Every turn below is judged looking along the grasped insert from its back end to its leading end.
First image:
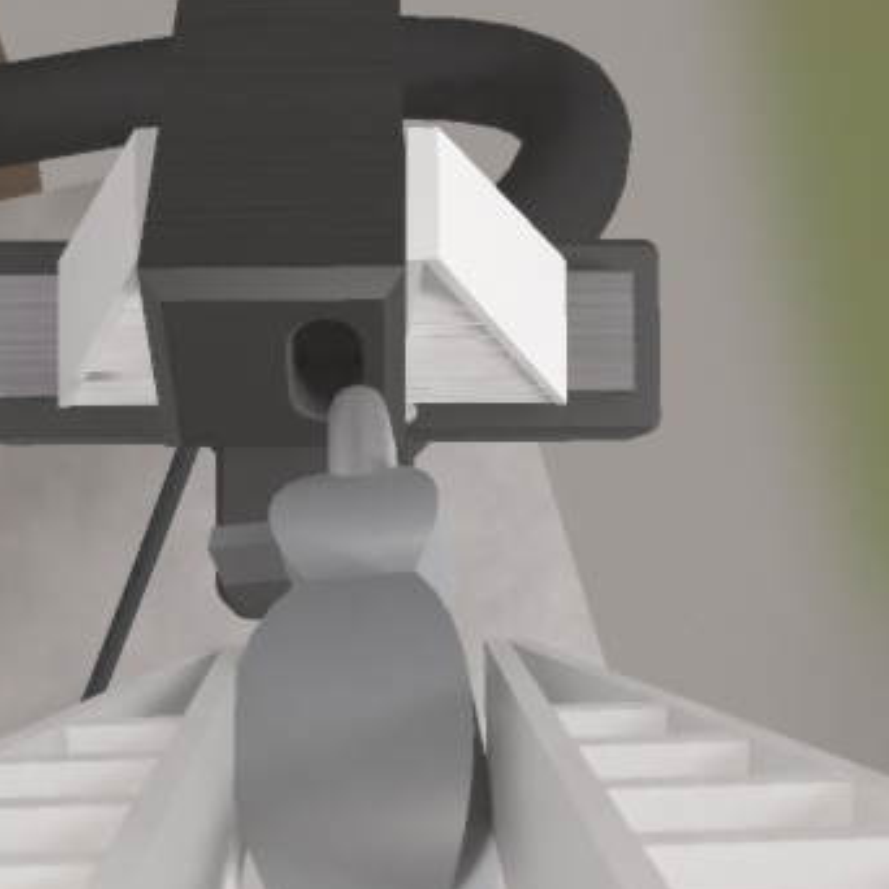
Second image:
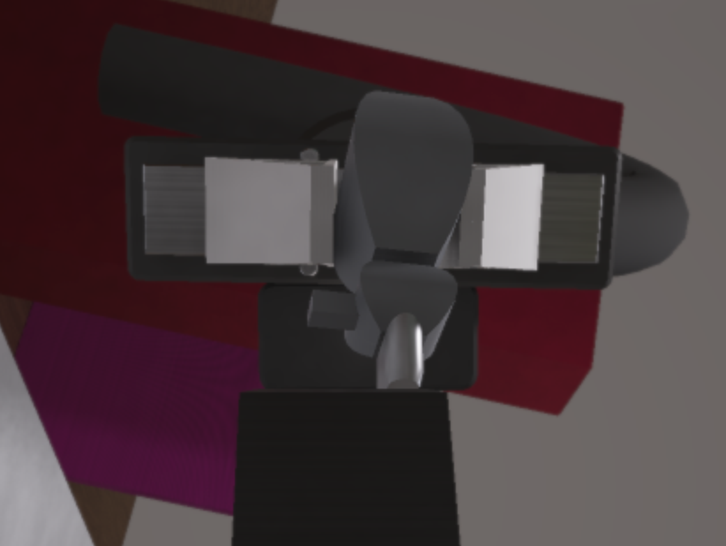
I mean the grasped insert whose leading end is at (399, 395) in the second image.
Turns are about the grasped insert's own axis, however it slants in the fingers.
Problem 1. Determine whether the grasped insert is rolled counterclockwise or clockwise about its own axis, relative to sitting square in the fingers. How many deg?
8 degrees counterclockwise
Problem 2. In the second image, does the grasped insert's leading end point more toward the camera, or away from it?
toward
